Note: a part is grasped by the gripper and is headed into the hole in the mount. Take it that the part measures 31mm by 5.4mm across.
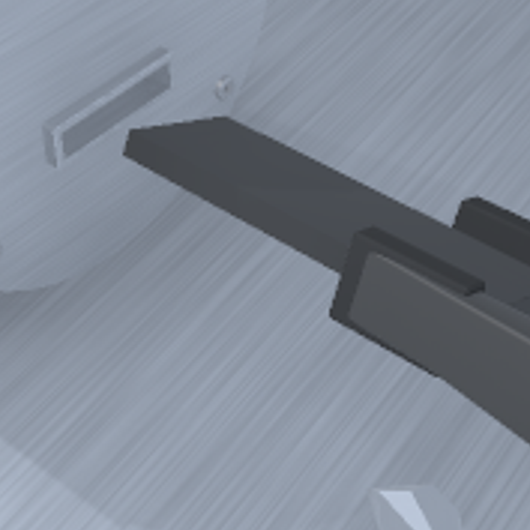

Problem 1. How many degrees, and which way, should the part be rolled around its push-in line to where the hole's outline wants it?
25° counterclockwise.
